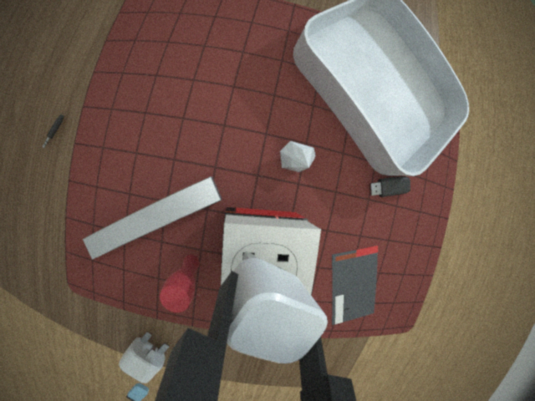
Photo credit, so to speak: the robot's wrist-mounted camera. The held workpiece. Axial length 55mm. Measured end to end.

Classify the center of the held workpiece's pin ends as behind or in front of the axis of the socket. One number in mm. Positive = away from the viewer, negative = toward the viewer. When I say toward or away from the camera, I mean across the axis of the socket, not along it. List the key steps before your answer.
Tip at (256, 276), socket at (264, 271)
Gap along the axis ≈ 9.9 mm
Pushed straight in, it lands at (255, 270)
Its miss has a component of 3.4 px toward the viewer
Scale that way ≈ 1.43 px/mm
Offset = 3.4 / 1.43 = 2.4 mm
=> -2.4

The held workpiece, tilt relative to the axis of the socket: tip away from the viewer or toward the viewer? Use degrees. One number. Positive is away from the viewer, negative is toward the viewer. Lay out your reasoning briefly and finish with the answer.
If it were straight, the held workpiece would be seen about 24° from end-on
It's seen about 28° from end-on
Its back end leans 28 - 24 = 4° away from the viewer, so its tip points toward the viewer
=> -4

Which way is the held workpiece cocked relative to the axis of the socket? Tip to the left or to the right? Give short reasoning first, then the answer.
Tip at (256, 276)
50 mm back along its center line: (276, 327)
If it were straight, that would be at (267, 323)
The difference has a component of 7.1 px to the right
At about 2.42 px/mm, that's 7.1 / 2.42 = 2.9 mm
Its back end leans asin(2.9 / 50) = 3° that way, so its tip points to the left
=> left

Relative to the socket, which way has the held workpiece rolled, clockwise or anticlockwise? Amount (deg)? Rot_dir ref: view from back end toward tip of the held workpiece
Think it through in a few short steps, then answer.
Across its tip, its midline runs from (246, 291) to (266, 260)
Matched to the socket, that would run from (254, 292) to (258, 258)
So it's rolled about 26° clockwise
=> clockwise, 26 degrees
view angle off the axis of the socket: 23 degrees
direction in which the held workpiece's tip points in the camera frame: [-0.21, -0.15, 0.97]
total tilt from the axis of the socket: 6 degrees
